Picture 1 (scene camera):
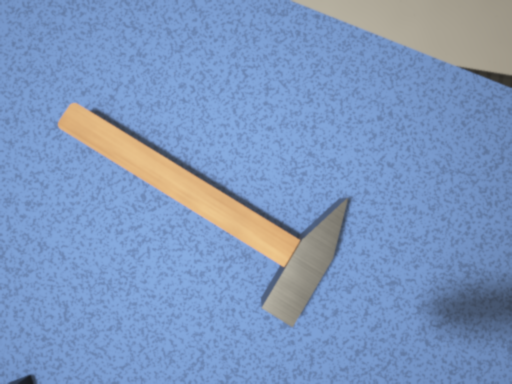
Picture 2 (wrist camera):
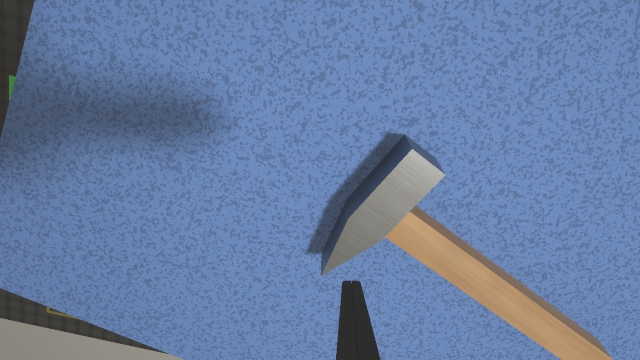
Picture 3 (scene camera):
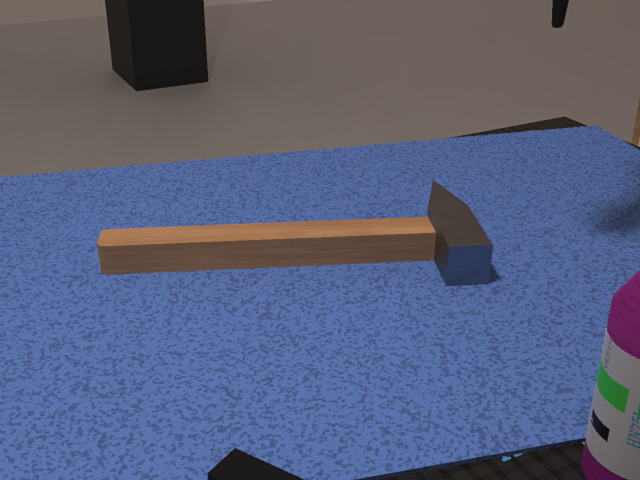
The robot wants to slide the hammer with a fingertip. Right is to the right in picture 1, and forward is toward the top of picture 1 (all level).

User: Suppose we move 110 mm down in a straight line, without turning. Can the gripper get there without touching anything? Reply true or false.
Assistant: true
